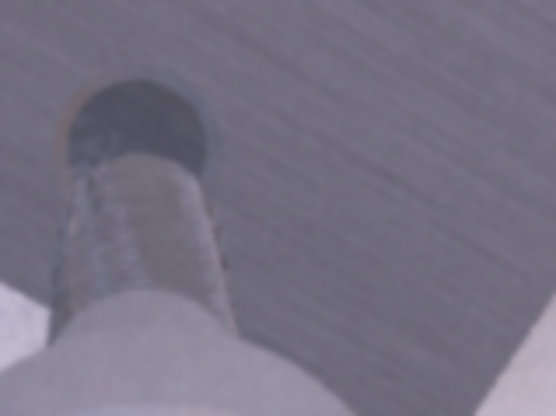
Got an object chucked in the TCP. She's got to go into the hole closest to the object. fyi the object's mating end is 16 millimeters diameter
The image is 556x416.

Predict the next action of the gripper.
Shift the object 0.9 mm toward the bottom of the picture. Then push it straight in.
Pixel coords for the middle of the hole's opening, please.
[137, 153]
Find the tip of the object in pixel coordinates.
[139, 230]
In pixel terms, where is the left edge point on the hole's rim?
[66, 153]
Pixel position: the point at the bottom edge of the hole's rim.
[136, 222]
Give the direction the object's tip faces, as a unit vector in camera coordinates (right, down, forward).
[0.00, -0.39, 0.92]
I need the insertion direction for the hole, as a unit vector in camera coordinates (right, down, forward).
[0.00, -0.39, 0.92]
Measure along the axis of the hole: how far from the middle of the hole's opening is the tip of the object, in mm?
Can't tell exactly from nearly end-on: roughly 28 to 53 mm. A look from the side would settle it.
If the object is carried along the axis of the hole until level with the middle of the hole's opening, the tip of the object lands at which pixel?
[138, 145]
